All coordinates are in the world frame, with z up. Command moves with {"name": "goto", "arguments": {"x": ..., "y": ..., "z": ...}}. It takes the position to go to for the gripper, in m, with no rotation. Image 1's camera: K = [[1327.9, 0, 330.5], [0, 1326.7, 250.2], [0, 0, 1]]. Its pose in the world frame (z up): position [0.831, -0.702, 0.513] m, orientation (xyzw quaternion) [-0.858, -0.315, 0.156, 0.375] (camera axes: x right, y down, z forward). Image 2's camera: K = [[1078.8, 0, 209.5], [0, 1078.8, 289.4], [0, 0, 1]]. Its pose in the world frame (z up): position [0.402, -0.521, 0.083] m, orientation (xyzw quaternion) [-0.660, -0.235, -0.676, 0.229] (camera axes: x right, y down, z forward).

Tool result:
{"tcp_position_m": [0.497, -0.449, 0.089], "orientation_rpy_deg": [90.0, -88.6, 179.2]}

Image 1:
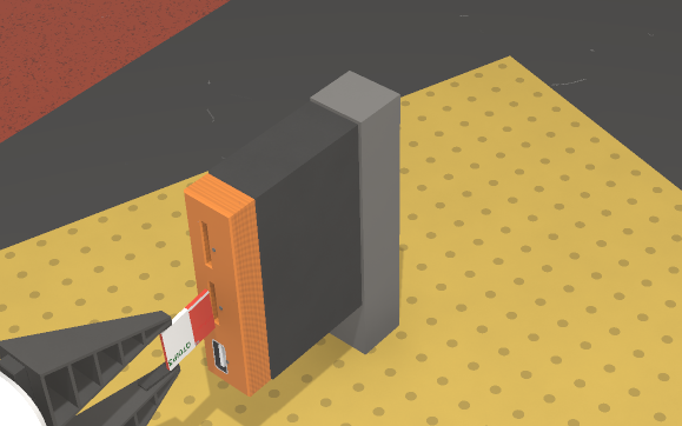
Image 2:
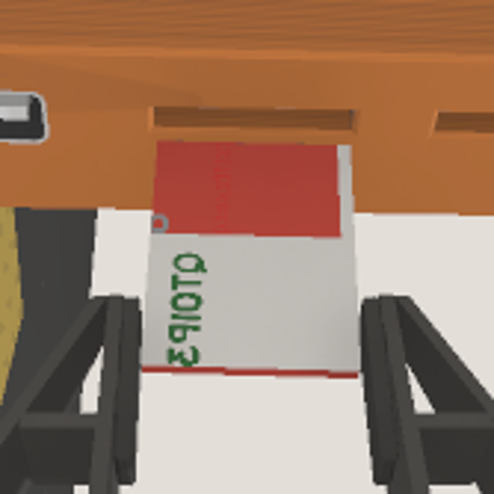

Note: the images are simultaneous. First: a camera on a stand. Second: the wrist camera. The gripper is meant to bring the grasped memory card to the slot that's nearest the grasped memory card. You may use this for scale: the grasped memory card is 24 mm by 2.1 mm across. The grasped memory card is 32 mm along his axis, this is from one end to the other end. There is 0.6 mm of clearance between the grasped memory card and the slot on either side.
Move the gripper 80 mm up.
{"name": "goto", "arguments": {"x": 0.497, "y": -0.449, "z": 0.169}}
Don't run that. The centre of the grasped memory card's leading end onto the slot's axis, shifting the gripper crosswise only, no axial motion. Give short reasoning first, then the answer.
Now at [0.497, -0.449, 0.089]
Move by [-0.001, 0.000, 0.000]
x: 0.497 - 0.001 = 0.496
y: -0.449 + 0.000 = -0.449
z: 0.089 + 0.000 = 0.089
Answer: {"name": "goto", "arguments": {"x": 0.496, "y": -0.449, "z": 0.089}}
